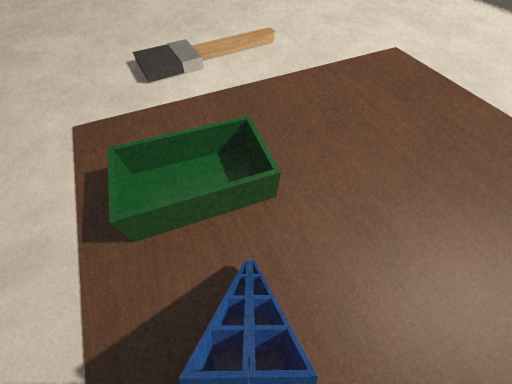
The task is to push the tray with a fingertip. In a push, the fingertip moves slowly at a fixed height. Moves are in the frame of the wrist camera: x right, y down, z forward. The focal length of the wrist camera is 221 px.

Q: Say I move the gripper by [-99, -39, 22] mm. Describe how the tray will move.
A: It slides, and turns clockwise by about 25° (seen from above).

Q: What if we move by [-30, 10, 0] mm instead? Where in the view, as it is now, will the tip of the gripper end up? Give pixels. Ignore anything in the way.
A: [203, 282]

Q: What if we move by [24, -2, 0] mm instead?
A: [287, 265]
